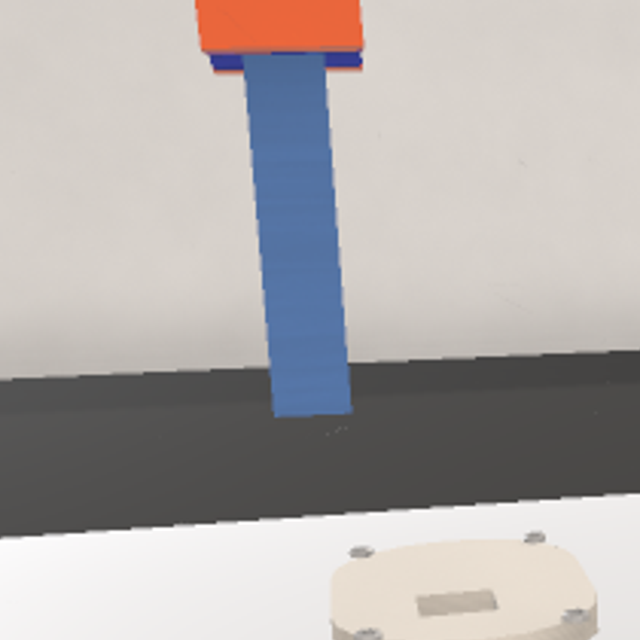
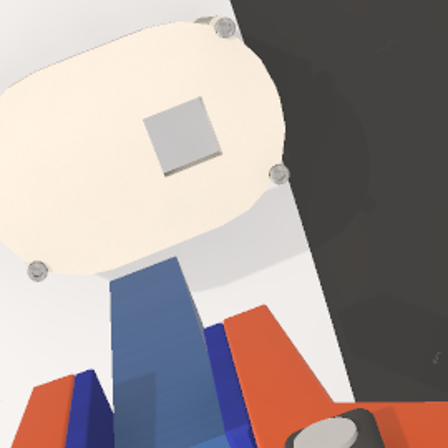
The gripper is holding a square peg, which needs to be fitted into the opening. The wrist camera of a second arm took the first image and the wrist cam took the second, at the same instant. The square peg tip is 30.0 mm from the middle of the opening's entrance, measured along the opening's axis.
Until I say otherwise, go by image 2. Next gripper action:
Swing the square peg's back end 3 degrees right, pivoting on its tip. Shift the square peg 8.7 mm right and 24.5 mm toward the top of the picture. Then push it straight in.
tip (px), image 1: (313, 411)
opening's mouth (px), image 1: (456, 603)
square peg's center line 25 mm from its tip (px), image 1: (300, 255)
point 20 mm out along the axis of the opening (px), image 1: (447, 482)
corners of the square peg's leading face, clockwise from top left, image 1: (276, 409), (351, 405), (351, 413), (274, 417)
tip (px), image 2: (155, 300)
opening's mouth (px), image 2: (183, 136)
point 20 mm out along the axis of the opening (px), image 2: (198, 149)
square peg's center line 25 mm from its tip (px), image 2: (165, 349)
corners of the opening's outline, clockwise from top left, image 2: (142, 119), (201, 96), (223, 154), (165, 177)
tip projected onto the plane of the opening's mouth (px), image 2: (139, 258)
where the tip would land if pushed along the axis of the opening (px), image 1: (331, 586)
